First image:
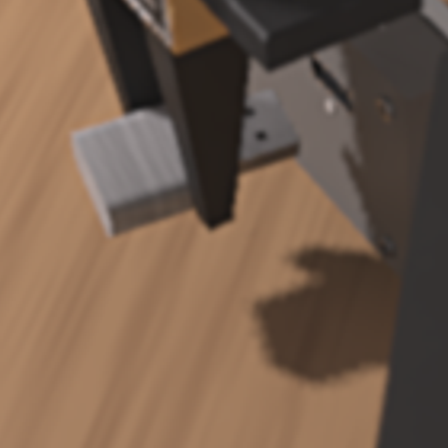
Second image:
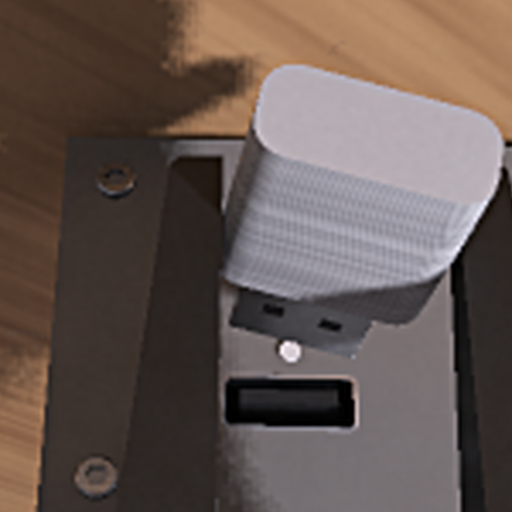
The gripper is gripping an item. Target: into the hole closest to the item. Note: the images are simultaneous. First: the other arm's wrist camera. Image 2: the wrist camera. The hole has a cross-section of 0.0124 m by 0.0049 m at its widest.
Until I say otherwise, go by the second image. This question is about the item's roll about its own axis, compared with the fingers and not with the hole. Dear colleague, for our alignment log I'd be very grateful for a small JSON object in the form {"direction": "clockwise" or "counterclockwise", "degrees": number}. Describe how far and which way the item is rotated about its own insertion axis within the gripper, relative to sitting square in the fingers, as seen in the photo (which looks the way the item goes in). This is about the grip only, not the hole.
{"direction": "clockwise", "degrees": 11}
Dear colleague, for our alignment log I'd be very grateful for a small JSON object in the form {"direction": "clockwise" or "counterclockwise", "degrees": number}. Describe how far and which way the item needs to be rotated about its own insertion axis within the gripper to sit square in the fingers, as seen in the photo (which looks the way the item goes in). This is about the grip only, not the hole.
{"direction": "counterclockwise", "degrees": 11}
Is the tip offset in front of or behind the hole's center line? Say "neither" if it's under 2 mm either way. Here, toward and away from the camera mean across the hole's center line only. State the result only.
Behind
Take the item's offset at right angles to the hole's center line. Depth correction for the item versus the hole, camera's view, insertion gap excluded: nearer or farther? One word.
nearer
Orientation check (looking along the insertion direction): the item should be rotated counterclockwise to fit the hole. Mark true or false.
True
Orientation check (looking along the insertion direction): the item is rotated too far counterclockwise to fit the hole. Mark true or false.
False
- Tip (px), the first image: (286, 121)
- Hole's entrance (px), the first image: (330, 82)
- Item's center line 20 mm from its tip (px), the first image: (173, 158)
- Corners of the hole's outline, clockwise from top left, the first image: (310, 51), (349, 92), (350, 114), (311, 73)
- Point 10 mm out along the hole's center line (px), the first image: (278, 104)
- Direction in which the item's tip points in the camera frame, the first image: [0.88, -0.29, 0.37]
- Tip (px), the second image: (294, 322)
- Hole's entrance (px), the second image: (289, 402)
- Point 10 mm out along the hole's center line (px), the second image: (295, 361)
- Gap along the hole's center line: 9 mm
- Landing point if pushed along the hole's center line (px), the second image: (290, 359)
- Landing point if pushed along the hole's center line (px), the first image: (331, 102)
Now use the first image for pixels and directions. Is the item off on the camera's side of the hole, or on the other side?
the other side
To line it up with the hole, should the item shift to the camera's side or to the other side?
the camera's side
